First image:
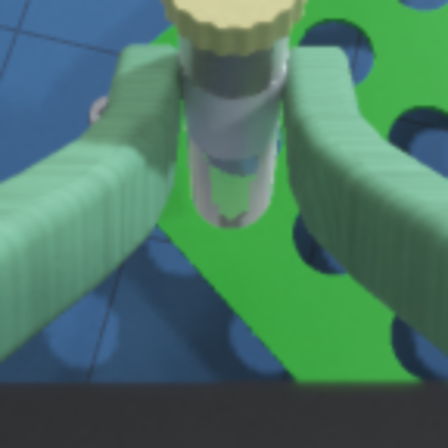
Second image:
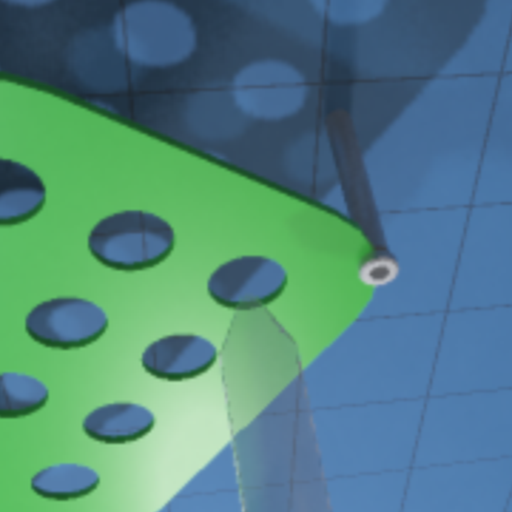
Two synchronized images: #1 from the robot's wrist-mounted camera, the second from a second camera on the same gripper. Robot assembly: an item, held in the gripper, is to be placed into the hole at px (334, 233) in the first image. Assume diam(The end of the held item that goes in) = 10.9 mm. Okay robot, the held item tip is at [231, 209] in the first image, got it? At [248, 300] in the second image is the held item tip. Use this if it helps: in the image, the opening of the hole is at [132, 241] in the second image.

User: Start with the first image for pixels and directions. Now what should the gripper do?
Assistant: Shift the item 15.8 mm to the right and 1.5 mm toward the top of the picture. Then slide it straight in.
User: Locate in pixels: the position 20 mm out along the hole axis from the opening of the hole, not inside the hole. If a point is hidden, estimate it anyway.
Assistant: [344, 195]
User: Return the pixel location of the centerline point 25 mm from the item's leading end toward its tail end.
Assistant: [232, 152]
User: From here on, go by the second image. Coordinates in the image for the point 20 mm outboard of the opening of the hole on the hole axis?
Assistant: [144, 344]
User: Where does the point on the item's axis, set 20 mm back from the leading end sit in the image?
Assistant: [269, 415]
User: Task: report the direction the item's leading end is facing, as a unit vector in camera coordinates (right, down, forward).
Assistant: [-0.19, -0.82, 0.55]
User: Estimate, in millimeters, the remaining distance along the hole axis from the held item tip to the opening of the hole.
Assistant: 17.8 mm
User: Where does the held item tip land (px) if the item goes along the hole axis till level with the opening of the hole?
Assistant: [232, 210]
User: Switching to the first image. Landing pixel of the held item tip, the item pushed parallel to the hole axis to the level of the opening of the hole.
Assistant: [231, 241]
